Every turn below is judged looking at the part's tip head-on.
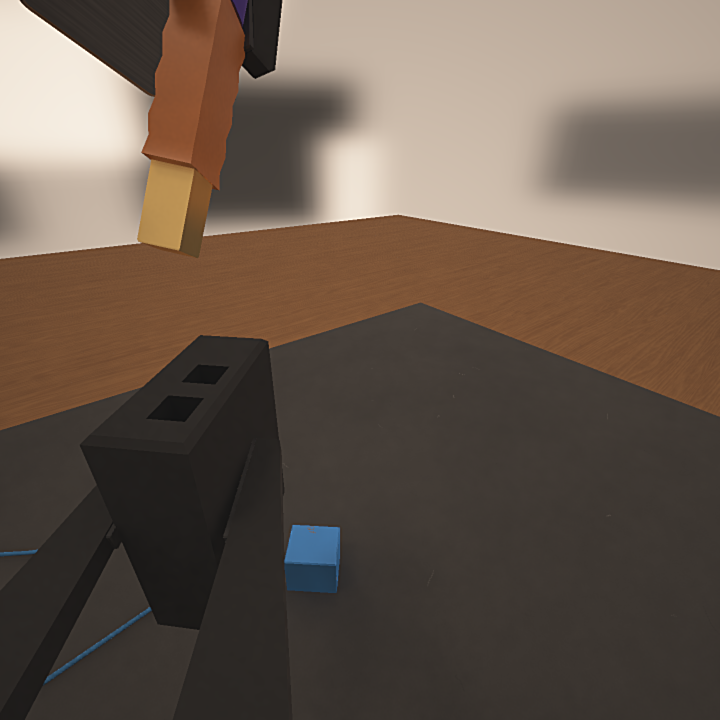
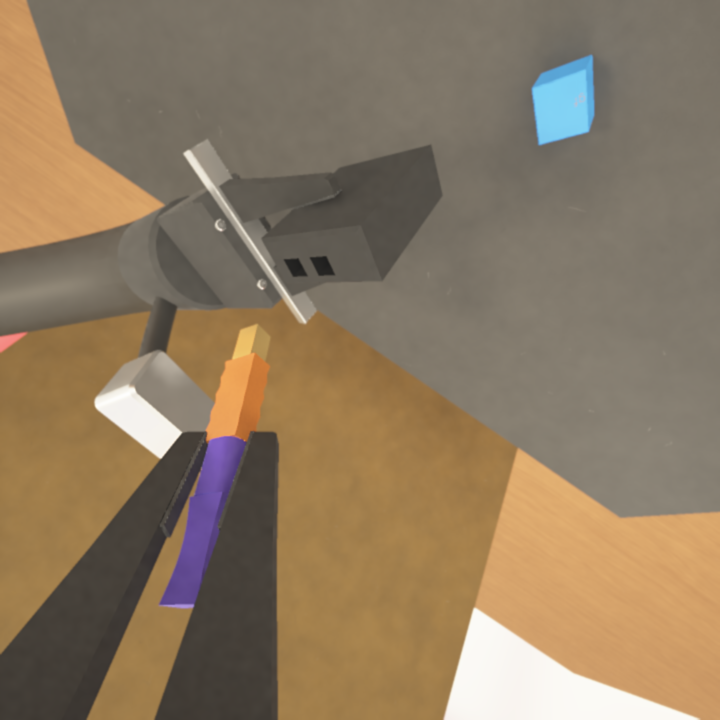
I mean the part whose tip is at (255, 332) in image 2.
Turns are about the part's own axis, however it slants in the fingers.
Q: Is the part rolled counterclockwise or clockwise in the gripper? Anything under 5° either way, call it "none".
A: Clockwise
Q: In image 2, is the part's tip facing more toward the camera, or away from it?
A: Away
